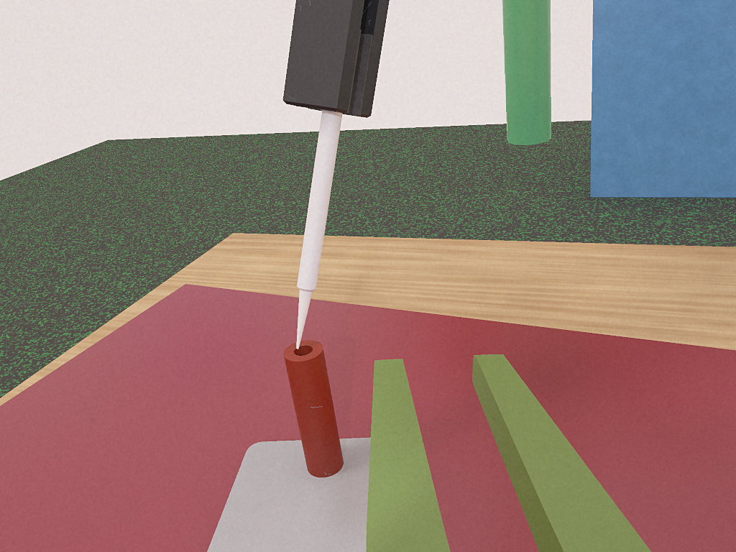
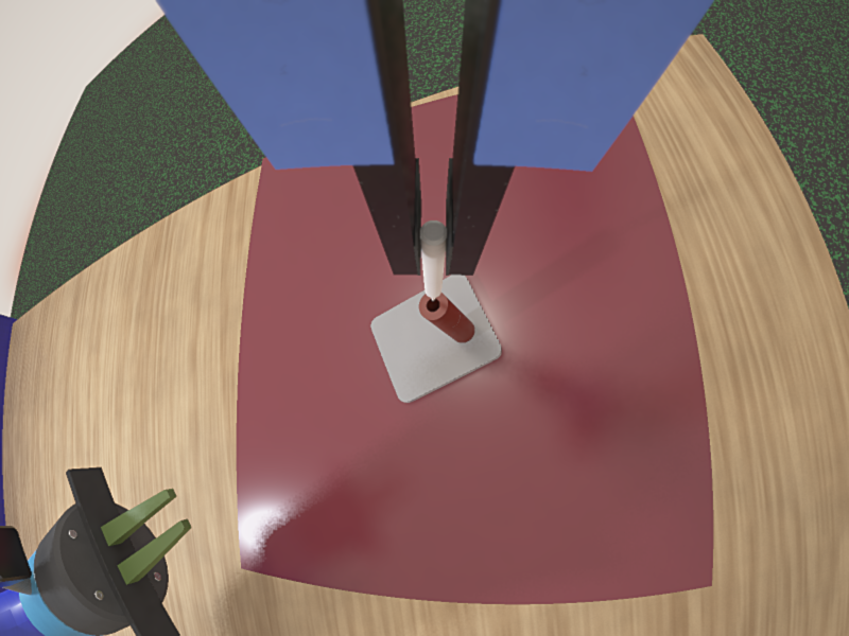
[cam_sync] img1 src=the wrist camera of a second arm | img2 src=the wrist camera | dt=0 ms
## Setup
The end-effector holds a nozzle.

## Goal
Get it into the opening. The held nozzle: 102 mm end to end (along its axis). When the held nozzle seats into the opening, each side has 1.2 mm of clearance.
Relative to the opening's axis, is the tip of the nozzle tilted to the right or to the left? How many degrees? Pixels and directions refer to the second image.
left, 19°
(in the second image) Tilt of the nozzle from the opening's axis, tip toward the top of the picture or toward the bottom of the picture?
up
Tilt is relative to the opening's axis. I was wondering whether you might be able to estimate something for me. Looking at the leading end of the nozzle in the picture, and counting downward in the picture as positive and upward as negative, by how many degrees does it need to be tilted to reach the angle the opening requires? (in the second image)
+8°
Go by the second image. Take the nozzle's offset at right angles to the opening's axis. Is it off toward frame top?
Yes
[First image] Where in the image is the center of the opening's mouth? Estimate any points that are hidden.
(303, 350)
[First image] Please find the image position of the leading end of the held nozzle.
(297, 348)
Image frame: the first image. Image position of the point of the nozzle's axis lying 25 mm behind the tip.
(306, 286)
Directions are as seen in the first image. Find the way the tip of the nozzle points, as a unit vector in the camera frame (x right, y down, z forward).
[-0.16, 0.97, 0.20]
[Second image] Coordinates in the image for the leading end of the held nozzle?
(433, 299)
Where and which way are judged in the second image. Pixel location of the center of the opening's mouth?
(433, 305)
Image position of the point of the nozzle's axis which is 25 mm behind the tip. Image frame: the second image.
(433, 289)
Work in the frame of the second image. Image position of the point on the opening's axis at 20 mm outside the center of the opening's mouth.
(418, 292)
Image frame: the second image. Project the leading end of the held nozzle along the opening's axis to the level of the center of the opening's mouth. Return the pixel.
(433, 299)
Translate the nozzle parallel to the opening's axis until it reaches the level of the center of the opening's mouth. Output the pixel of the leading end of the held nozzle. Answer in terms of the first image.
(297, 349)
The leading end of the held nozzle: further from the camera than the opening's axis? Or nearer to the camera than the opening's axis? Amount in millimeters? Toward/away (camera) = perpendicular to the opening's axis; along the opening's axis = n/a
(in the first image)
further, 1.9 mm
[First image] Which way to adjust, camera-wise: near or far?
Near.
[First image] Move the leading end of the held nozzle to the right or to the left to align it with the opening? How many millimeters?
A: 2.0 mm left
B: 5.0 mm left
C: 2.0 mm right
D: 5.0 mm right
C
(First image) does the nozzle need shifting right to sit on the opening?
yes
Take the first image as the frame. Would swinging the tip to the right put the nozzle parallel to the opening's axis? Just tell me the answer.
yes
